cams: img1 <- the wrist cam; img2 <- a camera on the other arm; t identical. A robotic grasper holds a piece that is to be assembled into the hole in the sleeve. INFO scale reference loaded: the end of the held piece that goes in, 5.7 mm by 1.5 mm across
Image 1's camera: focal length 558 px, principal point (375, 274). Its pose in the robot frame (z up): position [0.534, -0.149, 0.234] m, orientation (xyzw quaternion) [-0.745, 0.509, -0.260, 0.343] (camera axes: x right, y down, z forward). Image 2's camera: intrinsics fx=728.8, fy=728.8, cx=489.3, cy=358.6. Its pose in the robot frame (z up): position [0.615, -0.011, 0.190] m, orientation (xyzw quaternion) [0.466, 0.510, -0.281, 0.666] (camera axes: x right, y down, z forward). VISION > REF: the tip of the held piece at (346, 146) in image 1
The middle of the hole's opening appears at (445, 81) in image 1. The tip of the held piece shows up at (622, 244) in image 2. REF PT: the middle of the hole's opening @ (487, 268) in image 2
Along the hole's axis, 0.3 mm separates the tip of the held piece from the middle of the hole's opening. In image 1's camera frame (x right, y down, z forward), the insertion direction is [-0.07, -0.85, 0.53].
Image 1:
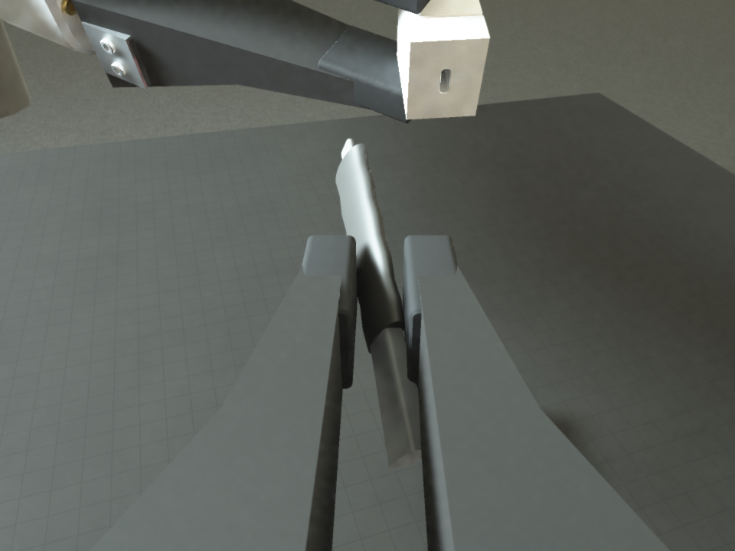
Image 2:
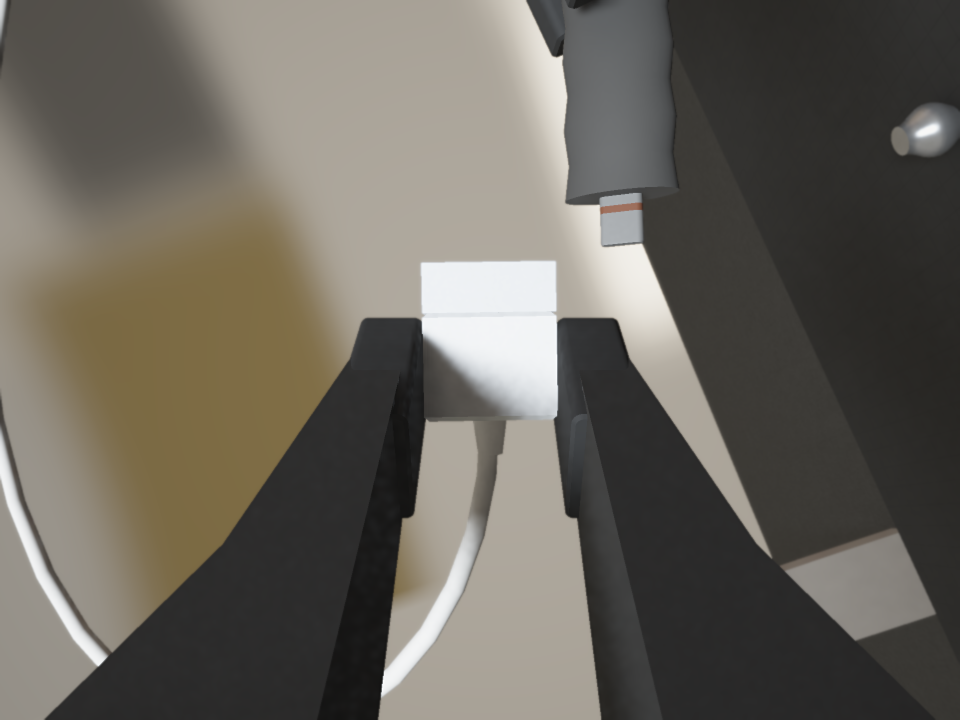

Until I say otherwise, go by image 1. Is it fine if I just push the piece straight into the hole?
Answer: No. Tilt the piece's tail end 6 deg left, pivoting on its tip. Turn it 22 deg counterclockwise, as seen from its tail end. Shift the piece 24 mm right and 15 mm closer to the camera. Then slide it straight in.
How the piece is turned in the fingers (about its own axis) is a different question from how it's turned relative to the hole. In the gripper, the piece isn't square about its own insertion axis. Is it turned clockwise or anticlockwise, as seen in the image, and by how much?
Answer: clockwise, 22°
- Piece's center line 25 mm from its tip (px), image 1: (363, 229)
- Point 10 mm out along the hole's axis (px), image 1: (451, 113)
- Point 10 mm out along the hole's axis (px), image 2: (486, 206)
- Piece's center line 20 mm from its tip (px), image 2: (617, 99)
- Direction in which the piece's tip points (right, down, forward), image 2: [0.01, 1.00, -0.10]
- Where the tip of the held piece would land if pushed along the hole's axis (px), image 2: (622, 246)
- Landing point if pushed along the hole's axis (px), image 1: (346, 146)
